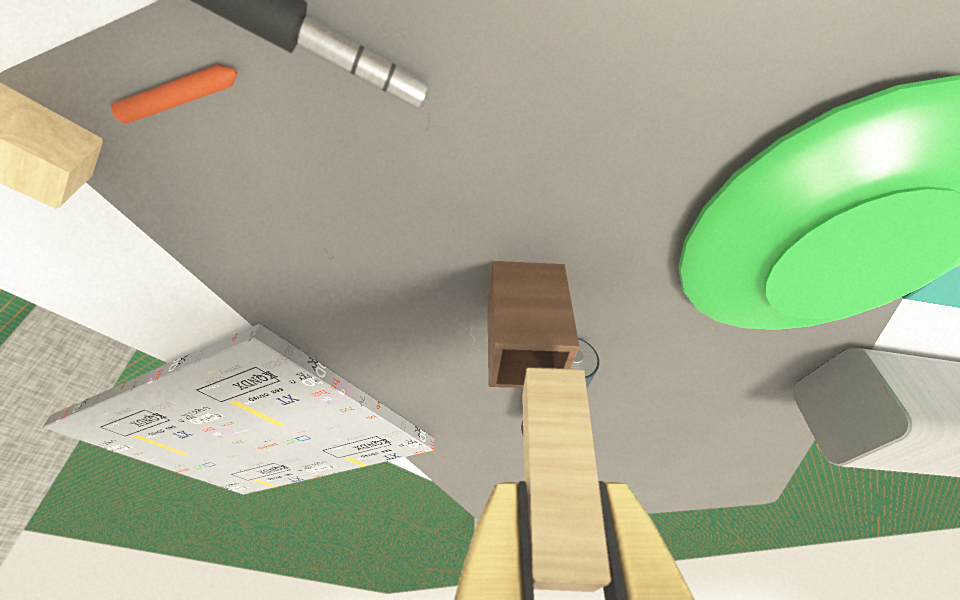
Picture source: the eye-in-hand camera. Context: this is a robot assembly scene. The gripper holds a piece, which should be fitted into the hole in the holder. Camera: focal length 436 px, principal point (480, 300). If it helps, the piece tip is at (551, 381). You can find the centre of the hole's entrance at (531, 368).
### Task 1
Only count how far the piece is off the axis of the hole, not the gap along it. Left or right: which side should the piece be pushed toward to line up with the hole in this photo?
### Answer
left

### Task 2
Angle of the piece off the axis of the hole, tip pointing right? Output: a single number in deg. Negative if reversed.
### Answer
3

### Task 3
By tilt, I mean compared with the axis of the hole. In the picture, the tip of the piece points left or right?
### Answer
right

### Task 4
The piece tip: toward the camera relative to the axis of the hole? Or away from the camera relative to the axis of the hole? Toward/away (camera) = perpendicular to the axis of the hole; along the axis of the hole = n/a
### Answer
toward

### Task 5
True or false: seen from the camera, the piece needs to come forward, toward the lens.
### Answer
False

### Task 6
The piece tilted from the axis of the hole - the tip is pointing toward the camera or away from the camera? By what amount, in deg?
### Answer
toward, 2 degrees

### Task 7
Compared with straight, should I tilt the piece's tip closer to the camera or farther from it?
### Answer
Farther from the camera.

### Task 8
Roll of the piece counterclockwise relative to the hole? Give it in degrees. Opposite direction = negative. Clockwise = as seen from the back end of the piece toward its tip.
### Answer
4

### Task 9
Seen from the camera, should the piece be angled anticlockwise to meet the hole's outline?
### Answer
No

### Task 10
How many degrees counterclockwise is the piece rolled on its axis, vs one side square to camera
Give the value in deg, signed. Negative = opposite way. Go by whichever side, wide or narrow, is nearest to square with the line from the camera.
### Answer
-9

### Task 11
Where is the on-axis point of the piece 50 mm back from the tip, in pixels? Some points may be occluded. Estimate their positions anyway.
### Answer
(566, 584)

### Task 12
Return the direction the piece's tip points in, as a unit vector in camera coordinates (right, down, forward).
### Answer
[0.04, -0.78, 0.63]

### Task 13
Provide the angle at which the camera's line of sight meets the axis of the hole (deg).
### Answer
58 degrees

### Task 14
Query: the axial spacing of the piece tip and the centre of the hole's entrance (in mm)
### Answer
9.3 mm

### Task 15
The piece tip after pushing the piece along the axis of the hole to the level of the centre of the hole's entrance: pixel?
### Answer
(548, 354)

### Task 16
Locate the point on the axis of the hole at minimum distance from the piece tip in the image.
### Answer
(533, 394)
